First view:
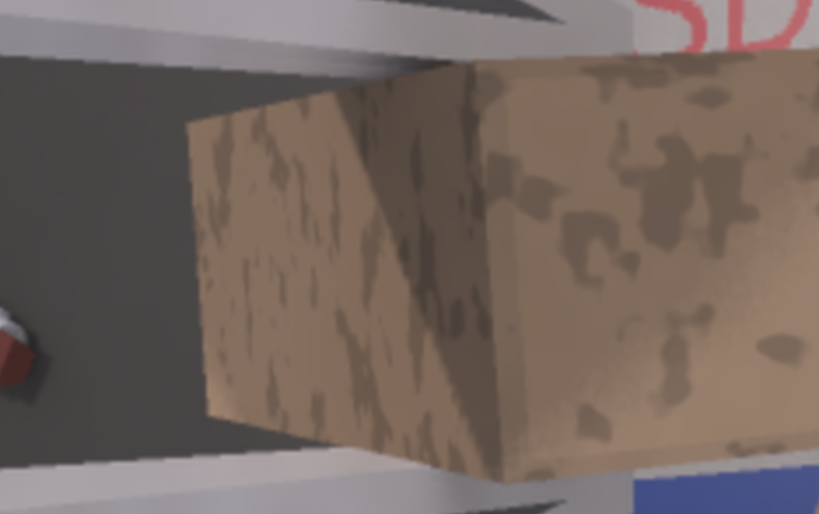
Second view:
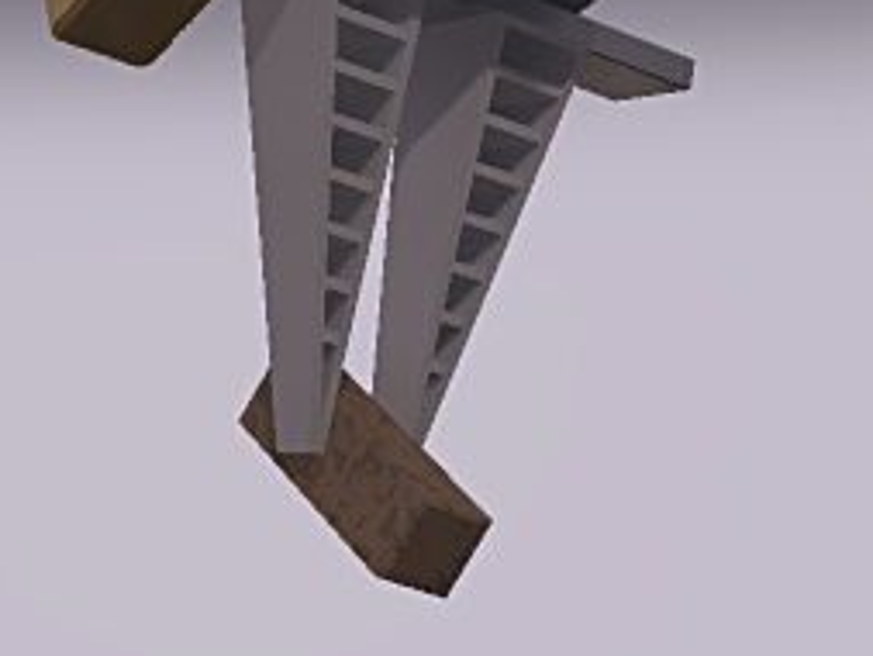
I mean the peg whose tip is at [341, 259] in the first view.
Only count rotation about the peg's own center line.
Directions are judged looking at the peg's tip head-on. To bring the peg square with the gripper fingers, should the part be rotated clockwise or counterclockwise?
counterclockwise
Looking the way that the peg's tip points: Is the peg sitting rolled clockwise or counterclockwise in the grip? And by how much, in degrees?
counterclockwise, 4 degrees
